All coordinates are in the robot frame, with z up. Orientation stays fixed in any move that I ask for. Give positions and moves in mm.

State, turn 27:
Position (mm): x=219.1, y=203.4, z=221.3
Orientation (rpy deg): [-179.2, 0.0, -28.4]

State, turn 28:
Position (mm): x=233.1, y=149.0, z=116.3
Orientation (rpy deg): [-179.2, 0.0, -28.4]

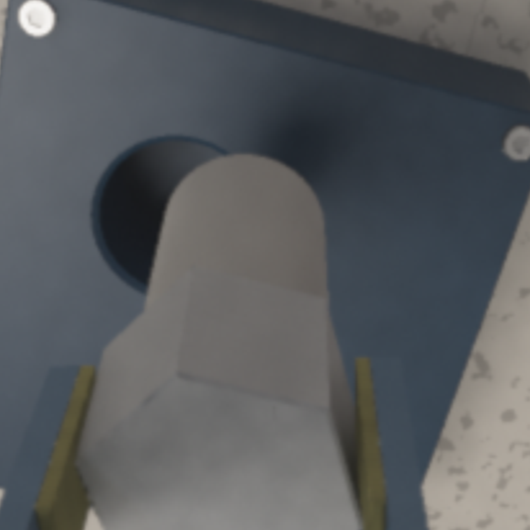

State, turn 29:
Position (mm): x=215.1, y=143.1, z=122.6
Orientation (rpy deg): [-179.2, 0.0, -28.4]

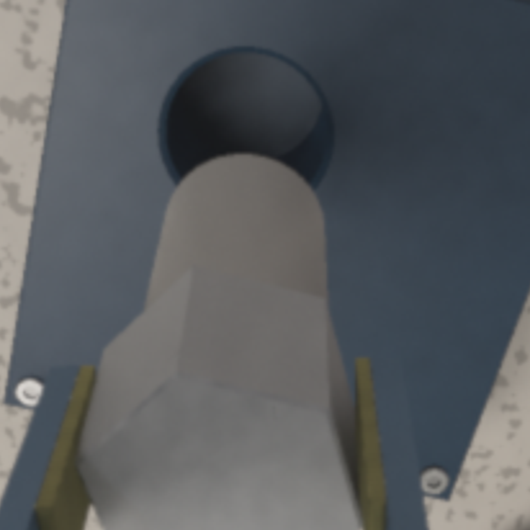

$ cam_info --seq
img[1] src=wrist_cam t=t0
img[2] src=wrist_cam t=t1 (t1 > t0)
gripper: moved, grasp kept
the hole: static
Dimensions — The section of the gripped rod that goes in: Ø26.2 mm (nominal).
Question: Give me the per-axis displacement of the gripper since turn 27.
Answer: x=-4.0, y=-60.3, z=-98.7

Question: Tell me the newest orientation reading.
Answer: [-179.2, 0.0, -28.4]

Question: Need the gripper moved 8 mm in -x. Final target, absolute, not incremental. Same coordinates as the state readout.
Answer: x=207.1, y=143.1, z=122.6
